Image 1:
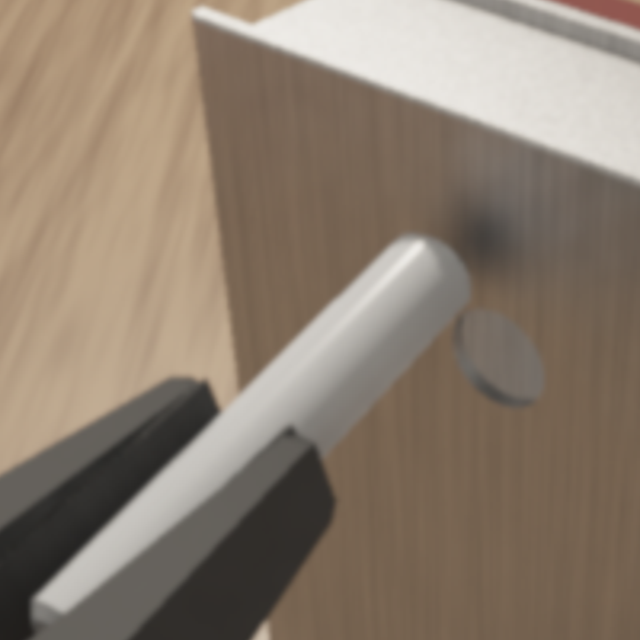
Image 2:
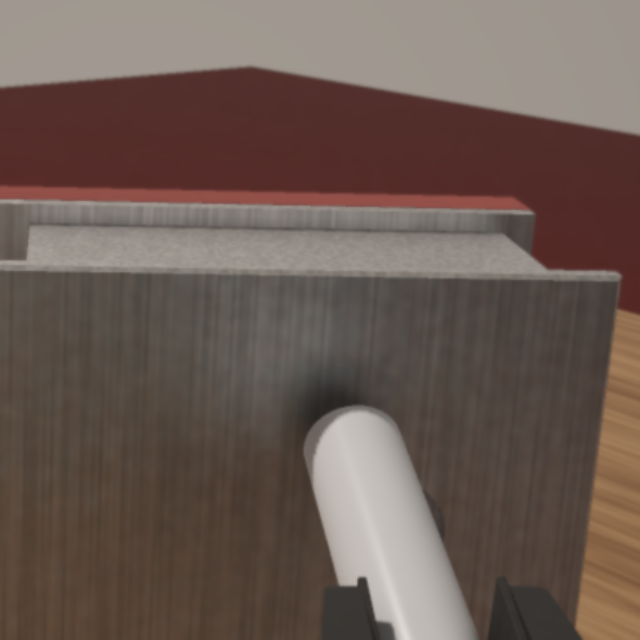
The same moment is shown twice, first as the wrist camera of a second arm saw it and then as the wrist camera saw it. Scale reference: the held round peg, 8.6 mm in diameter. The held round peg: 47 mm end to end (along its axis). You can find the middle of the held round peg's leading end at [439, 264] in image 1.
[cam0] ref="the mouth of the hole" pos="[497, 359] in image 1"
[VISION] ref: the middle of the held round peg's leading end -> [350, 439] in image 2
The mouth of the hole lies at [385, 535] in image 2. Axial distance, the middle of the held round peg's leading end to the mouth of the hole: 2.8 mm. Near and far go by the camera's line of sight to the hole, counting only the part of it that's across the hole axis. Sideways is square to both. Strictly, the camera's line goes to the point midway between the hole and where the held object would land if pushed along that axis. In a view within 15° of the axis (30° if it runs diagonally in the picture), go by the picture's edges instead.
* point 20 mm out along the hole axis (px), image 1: [362, 471]
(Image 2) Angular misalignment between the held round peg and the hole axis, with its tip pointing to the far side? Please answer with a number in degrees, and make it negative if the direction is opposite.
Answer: -11
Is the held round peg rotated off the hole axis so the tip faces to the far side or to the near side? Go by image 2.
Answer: near side
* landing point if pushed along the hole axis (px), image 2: [343, 427]
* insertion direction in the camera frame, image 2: [-0.06, -0.26, 0.96]
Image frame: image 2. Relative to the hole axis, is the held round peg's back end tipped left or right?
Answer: left
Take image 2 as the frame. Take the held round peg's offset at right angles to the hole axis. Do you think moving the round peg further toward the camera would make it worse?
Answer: Yes
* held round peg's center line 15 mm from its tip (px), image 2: [387, 552]
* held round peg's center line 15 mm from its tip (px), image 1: [336, 370]
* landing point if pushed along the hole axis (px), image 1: [457, 251]
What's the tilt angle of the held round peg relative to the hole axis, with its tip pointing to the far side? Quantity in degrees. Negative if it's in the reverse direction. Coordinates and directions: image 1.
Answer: -9
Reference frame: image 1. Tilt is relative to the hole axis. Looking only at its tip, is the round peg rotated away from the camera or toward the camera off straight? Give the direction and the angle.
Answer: Toward the camera, 9°
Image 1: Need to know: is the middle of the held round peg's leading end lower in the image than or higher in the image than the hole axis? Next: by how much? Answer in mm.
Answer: 10.5 mm higher
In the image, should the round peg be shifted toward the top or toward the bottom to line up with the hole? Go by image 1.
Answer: Toward the bottom
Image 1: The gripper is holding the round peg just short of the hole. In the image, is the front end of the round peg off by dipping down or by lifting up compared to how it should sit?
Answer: up
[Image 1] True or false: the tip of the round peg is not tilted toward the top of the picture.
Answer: False
